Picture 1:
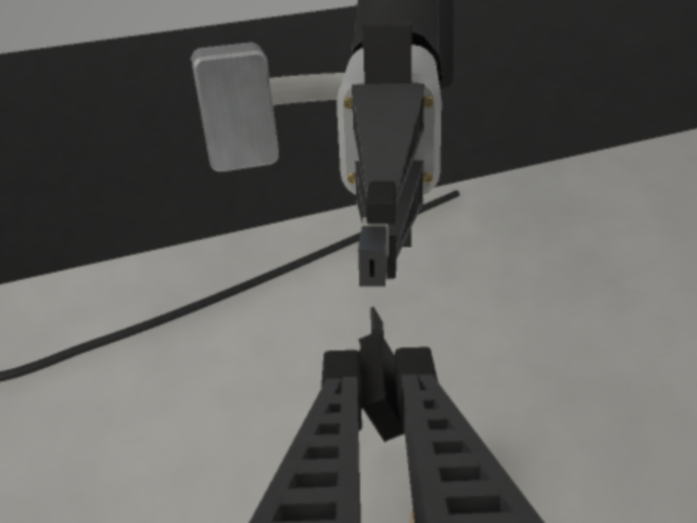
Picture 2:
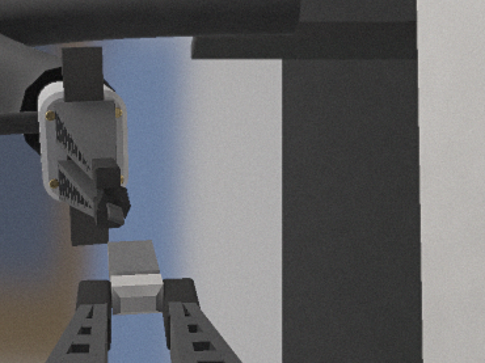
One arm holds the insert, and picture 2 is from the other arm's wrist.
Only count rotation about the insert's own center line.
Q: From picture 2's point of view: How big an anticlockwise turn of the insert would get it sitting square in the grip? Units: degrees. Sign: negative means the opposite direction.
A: 25
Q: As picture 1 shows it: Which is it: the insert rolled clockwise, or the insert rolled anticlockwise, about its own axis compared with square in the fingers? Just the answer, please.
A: anticlockwise
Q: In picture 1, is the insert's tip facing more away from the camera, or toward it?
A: away
